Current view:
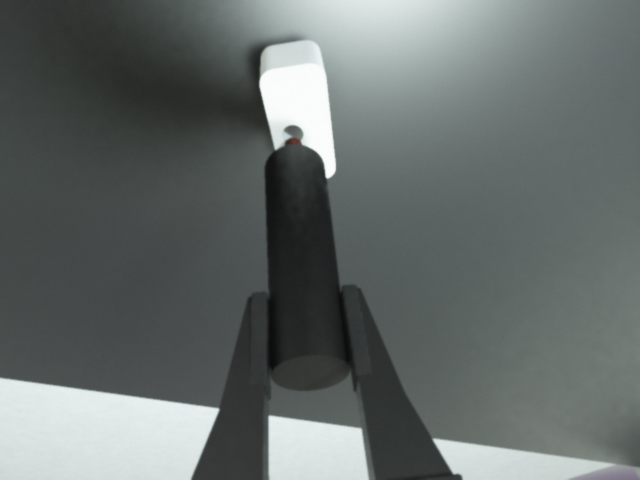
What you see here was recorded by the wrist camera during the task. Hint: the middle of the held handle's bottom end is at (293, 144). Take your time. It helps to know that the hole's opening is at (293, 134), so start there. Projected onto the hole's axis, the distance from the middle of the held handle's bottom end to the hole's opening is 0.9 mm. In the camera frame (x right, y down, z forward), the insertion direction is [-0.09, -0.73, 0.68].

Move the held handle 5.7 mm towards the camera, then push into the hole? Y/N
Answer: Yes. It's already straight, so go ahead.
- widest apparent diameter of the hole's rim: 22 px
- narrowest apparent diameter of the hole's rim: 19 px
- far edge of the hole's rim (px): (293, 143)
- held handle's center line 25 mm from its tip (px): (295, 172)
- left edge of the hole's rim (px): (282, 135)
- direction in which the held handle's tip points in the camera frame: [-0.09, -0.73, 0.68]
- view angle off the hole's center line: 32°
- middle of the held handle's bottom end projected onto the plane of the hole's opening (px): (293, 143)
